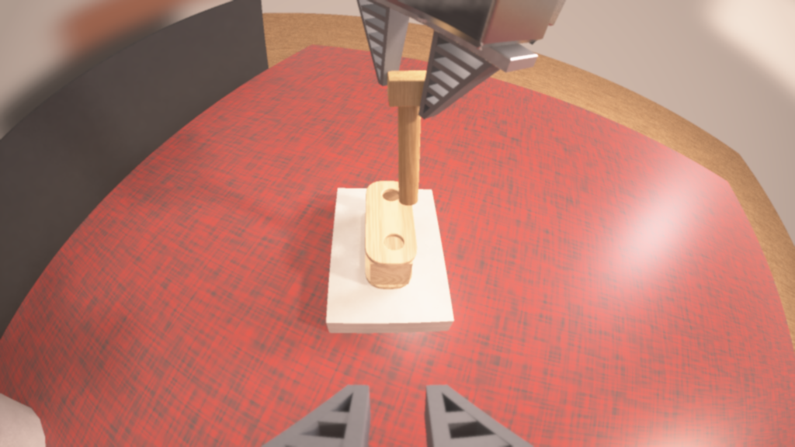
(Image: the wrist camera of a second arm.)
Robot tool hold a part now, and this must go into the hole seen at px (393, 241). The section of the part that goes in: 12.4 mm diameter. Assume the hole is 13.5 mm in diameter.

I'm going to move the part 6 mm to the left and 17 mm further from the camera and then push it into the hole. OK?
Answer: No. That move goes the wrong way. Swing the part's rear end 6 degrees to the right and 8 degrees nearer to the camera, pivoting on its lower end. Move the part 6 mm to the left and 17 mm nearer to the camera. Then slide it straight in.
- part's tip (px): [408, 199]
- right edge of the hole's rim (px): [403, 242]
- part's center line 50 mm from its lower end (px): [409, 127]
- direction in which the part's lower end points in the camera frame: [0.01, 0.77, 0.64]
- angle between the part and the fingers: 17 degrees
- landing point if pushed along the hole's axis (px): [405, 223]
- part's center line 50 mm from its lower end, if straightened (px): [417, 134]
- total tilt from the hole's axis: 10 degrees
